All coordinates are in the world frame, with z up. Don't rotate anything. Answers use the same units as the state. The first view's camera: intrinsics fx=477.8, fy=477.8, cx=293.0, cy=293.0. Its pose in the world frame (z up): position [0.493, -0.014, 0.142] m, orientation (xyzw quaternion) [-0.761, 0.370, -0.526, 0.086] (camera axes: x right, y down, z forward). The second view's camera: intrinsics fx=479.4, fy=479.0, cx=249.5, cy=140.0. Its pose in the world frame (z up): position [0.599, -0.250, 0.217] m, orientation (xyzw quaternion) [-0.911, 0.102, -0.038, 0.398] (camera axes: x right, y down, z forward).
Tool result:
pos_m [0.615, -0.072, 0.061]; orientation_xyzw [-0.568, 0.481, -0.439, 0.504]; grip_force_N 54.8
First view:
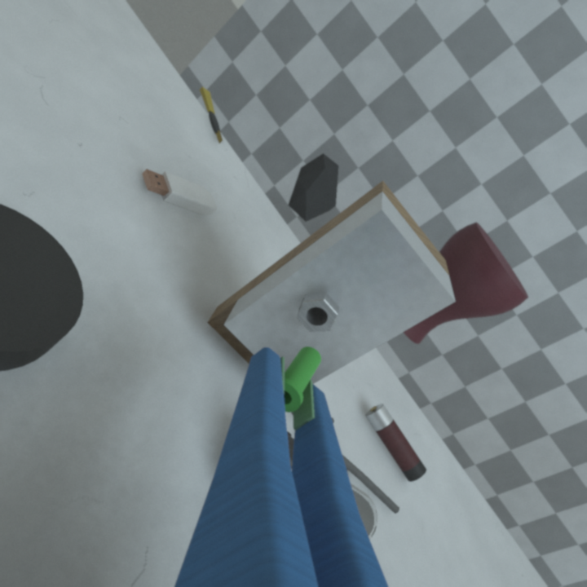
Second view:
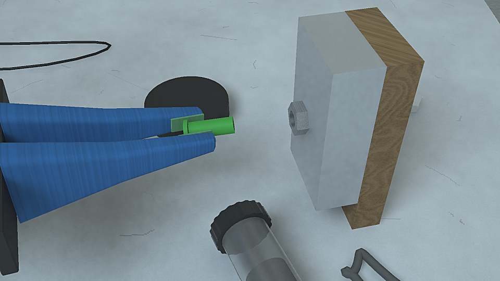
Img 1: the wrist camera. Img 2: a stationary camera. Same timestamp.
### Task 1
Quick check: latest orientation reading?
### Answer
[-0.568, 0.481, -0.439, 0.504]
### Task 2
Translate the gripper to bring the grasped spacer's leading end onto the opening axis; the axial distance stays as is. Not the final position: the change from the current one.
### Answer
[0.000, 0.000, -0.002]
